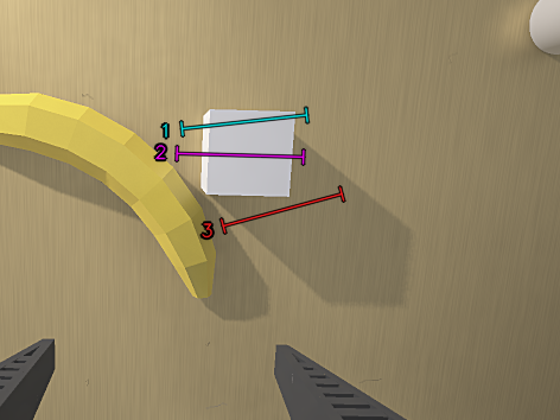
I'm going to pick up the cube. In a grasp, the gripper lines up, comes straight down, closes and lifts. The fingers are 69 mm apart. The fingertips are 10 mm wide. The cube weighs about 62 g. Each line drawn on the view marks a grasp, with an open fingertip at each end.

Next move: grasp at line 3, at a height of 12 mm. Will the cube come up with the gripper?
No.
